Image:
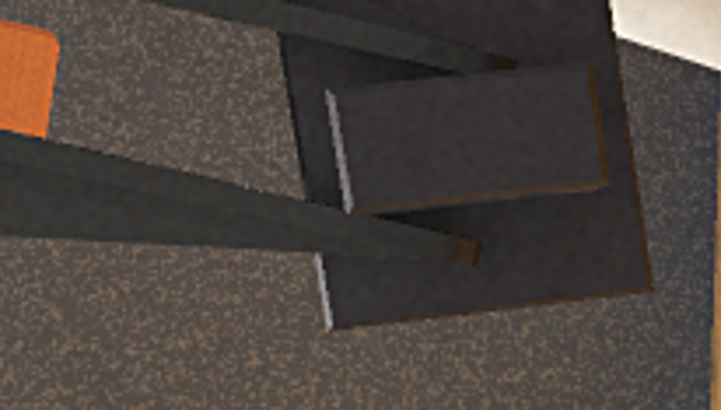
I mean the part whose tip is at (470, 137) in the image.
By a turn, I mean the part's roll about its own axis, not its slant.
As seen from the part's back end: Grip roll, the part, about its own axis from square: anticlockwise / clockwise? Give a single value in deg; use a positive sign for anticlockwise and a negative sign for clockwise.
-20
